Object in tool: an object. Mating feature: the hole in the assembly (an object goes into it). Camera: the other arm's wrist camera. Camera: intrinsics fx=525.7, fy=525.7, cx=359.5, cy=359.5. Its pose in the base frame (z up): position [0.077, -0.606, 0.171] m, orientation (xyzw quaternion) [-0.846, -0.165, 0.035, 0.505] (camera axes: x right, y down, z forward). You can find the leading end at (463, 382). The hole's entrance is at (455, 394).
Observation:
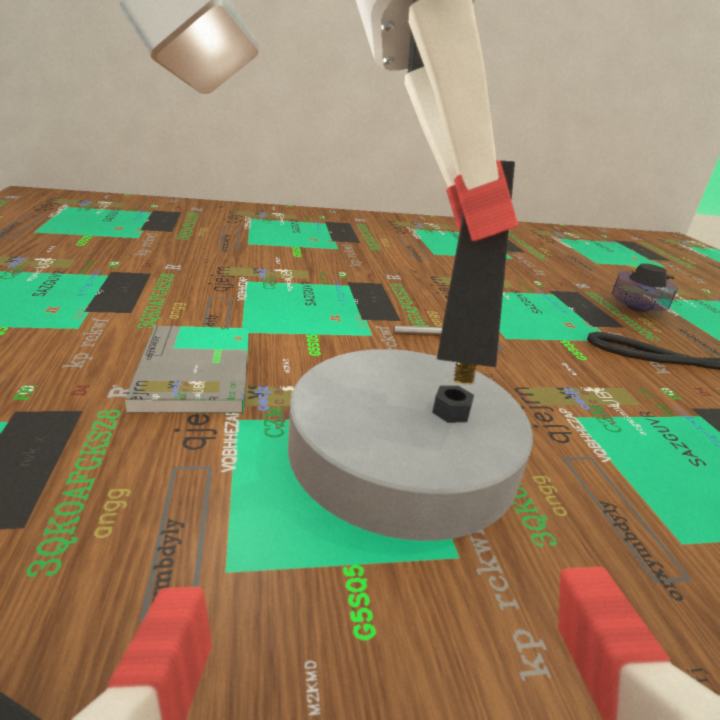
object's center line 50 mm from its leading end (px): (478, 270)
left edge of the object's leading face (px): (452, 380)
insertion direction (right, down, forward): [-0.11, 0.87, 0.49]
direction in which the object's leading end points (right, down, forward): [-0.10, 0.98, 0.19]
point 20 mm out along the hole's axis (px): (463, 358)
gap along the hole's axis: 13 mm
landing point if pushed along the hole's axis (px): (457, 406)
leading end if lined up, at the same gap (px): (460, 371)
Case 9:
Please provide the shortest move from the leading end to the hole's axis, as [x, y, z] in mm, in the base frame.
[-2.7, 9.3, 0.0]
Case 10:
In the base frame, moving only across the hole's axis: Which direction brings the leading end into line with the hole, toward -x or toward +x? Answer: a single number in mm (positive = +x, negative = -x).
-3
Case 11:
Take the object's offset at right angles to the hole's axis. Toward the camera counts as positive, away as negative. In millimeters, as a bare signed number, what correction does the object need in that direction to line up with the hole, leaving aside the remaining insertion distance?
-9
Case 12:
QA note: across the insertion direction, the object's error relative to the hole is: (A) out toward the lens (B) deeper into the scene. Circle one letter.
A
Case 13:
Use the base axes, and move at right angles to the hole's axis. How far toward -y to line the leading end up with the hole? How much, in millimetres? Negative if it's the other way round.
-9
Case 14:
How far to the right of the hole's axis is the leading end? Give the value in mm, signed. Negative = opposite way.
2
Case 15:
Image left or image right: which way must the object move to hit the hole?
Image left
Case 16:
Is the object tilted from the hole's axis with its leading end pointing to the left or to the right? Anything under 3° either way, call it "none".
right
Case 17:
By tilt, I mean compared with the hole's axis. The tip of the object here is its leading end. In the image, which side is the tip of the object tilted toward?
Right
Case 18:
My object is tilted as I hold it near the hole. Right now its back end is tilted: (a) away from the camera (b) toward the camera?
a
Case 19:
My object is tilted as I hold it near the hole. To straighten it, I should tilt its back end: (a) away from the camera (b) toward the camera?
b
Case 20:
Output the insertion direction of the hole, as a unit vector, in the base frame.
[0.00, 0.00, -1.00]
